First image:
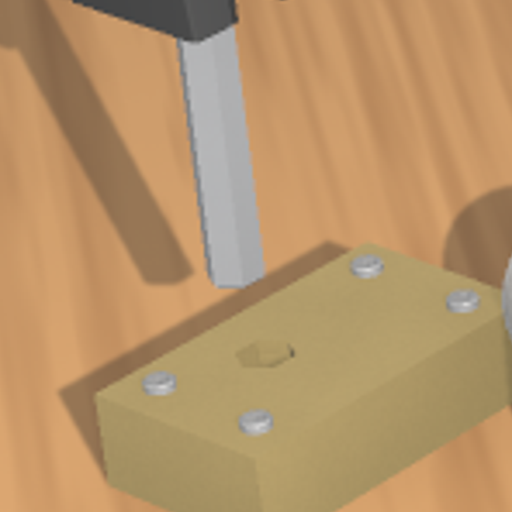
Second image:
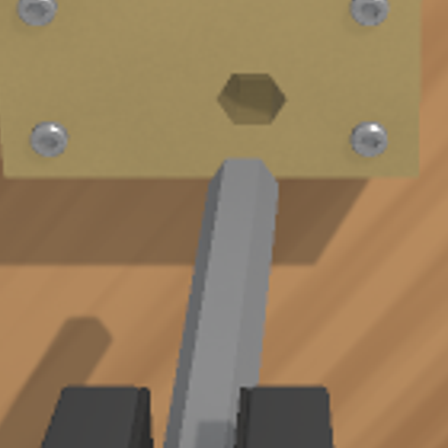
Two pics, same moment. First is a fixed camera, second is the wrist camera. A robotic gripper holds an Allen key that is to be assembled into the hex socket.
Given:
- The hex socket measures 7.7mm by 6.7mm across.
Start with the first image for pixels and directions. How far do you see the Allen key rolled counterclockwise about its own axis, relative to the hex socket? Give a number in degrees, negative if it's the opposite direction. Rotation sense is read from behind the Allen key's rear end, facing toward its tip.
0
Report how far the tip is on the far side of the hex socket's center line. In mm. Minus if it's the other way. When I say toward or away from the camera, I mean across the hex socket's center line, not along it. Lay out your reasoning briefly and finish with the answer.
The first image: tip at (236, 277), hex socket at (265, 354)
The second image: tip at (244, 181), hex socket at (251, 99)
Let g be the gap along the axis, d the offset away from the first image's camera, and s the offset to the right in the first image
s ≈ -2.1 mm
In the first image it looks 9.7 mm out along the axis: 0.88 g + 0.48 d = 9.7
In the second image it looks 0.3 mm across the axis (right is positive): -0.54 d - 0.84 s = 0.3
Solving: g = 9.5 mm, d = 2.7 mm
Answer: 2.7
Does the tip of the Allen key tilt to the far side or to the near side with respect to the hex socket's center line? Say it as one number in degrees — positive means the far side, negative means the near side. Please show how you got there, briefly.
Tip at (236, 277)
20 mm back along its center line: (217, 129)
If it were straight, that would be at (216, 131)
The difference has a component of 1.1 px to the far side
At about 3.67 px/mm, that's 1.1 / 3.67 = 0.3 mm
Its rear end leans asin(0.3 / 20) = 1° that way, so its tip points to the near side
Answer: -1
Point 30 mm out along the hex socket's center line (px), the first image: (235, 135)
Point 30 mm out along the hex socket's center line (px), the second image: (228, 292)
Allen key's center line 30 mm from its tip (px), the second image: (213, 406)
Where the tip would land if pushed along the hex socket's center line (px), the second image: (250, 126)
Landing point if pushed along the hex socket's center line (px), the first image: (245, 345)
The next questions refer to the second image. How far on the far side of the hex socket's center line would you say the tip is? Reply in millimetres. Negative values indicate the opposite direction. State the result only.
3.5
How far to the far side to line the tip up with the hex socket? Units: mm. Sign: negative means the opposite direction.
-3.5
